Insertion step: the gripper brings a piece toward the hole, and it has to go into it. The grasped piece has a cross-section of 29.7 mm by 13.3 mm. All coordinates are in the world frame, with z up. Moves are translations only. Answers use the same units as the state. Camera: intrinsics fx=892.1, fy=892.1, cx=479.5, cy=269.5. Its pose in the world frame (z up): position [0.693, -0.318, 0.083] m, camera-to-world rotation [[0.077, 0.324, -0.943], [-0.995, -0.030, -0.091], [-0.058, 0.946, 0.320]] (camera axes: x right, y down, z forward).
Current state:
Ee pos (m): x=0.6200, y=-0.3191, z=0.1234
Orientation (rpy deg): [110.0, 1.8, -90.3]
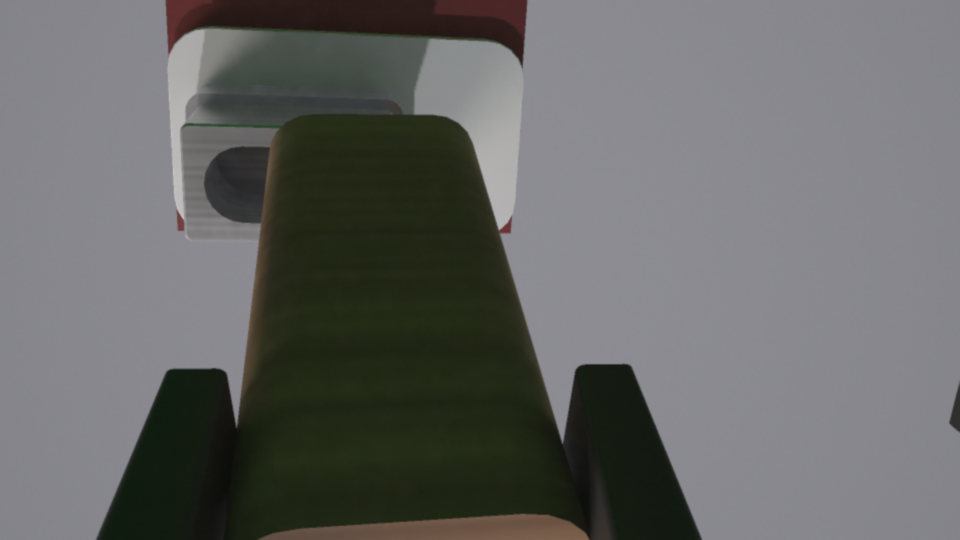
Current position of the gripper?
x=0.6200, y=-0.3191, z=0.1234
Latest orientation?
[110.0, 1.8, -90.3]
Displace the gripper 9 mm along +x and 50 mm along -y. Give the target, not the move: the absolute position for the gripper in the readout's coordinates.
x=0.6290, y=-0.3691, z=0.1234
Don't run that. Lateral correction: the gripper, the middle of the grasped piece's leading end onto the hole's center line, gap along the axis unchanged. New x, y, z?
x=0.6211, y=-0.3069, z=0.1341
